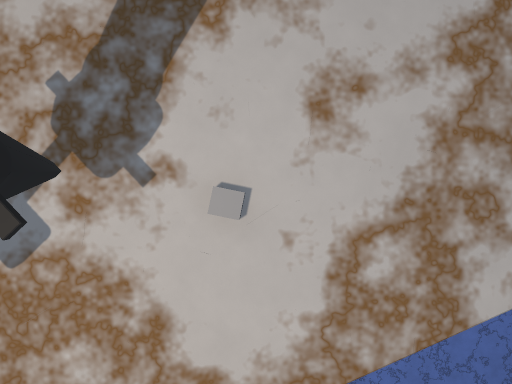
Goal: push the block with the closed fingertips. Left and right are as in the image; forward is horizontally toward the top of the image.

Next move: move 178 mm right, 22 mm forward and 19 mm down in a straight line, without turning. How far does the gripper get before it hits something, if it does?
All the way
